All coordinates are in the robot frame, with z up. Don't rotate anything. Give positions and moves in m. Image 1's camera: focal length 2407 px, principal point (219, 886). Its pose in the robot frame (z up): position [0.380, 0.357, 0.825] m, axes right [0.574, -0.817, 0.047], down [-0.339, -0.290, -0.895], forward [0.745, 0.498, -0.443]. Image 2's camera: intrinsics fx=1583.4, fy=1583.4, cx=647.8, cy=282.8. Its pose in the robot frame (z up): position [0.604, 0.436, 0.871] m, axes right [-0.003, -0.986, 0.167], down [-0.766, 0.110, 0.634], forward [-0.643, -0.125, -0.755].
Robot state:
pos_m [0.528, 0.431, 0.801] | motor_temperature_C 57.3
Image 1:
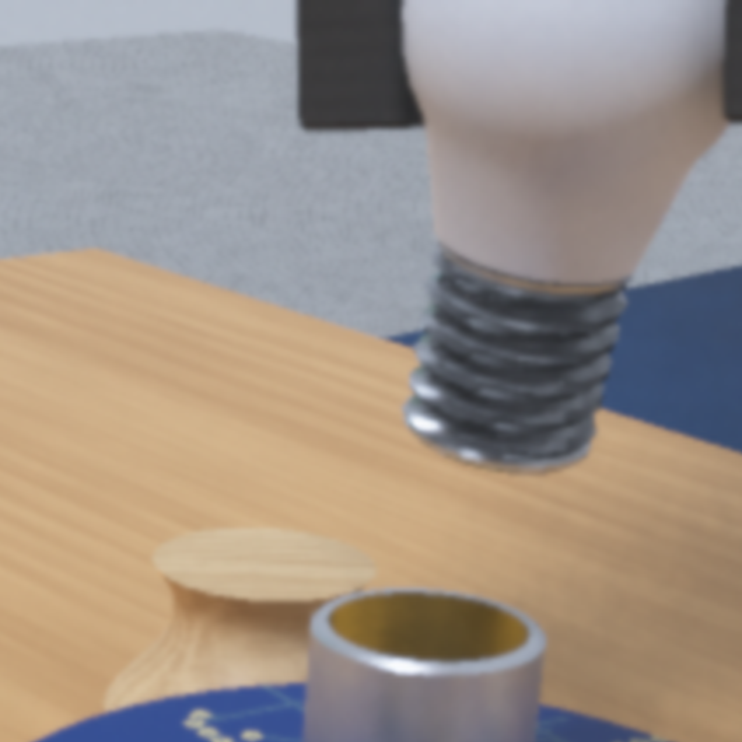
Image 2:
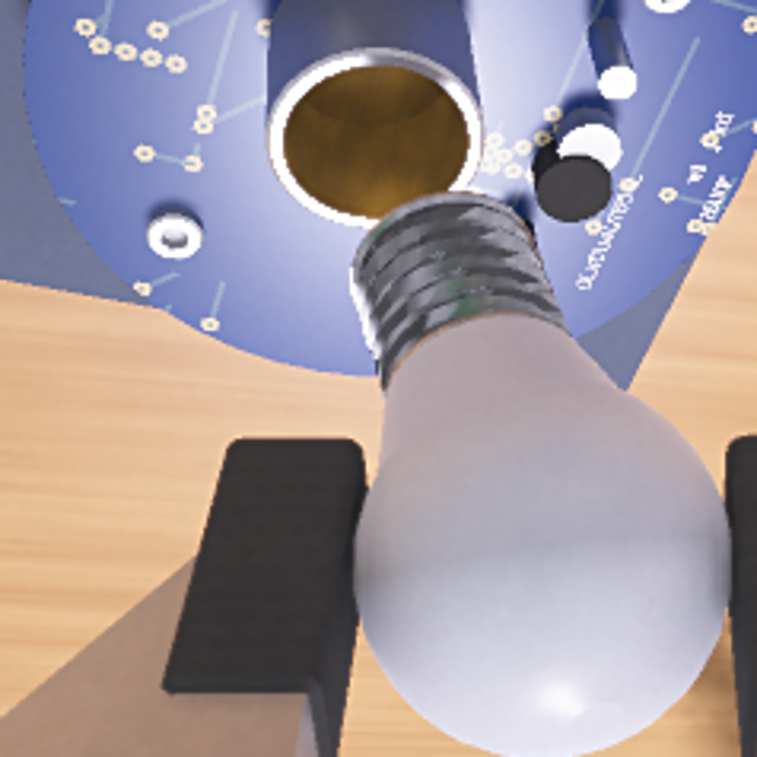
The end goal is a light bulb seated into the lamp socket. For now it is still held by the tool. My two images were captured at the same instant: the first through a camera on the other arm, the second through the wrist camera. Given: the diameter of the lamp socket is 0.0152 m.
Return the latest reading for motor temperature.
57.3 C
